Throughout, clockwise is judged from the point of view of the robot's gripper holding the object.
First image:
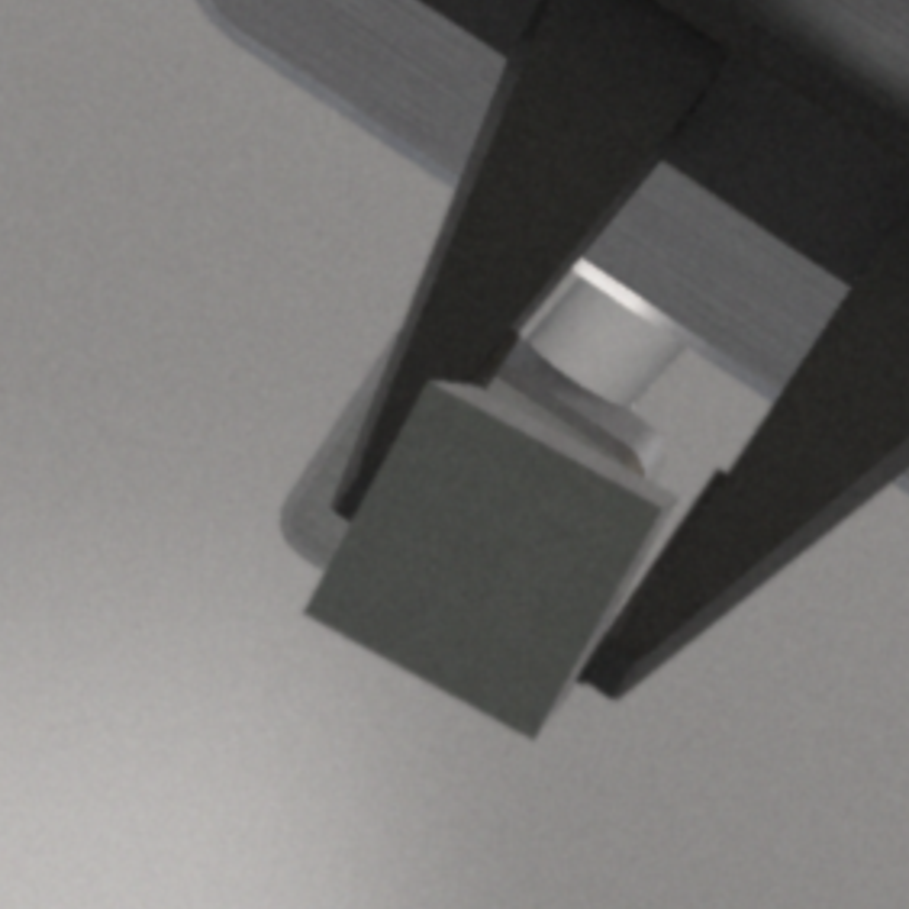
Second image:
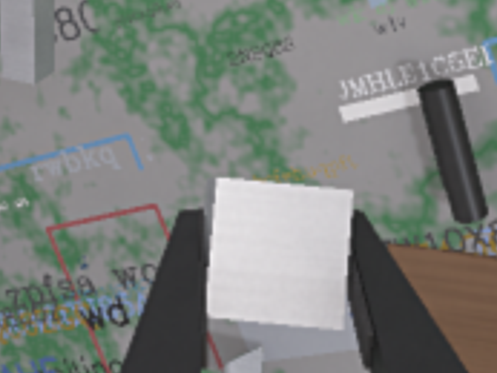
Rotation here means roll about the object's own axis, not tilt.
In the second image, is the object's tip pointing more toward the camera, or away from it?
away
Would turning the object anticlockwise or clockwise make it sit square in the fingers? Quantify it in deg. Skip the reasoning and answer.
5.4 degrees anticlockwise
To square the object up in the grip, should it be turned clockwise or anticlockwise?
anticlockwise
